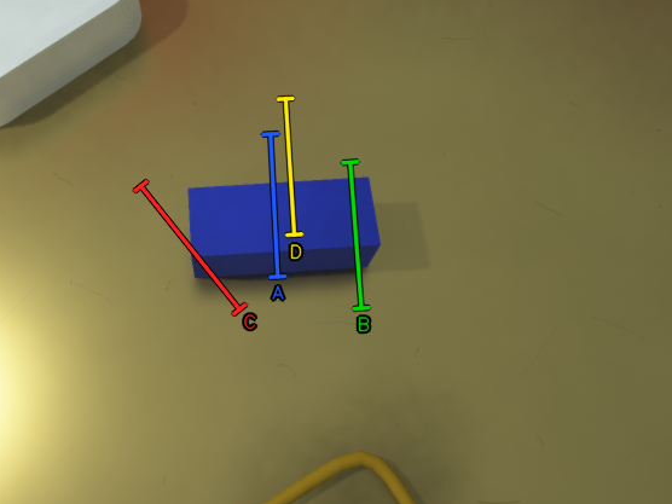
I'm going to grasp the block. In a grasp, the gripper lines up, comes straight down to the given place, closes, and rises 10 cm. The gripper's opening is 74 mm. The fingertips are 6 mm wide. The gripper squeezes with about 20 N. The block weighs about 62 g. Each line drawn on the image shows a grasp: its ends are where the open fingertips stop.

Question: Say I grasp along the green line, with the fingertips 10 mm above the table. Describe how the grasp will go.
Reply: It's held firmly, and lifts cleanly.
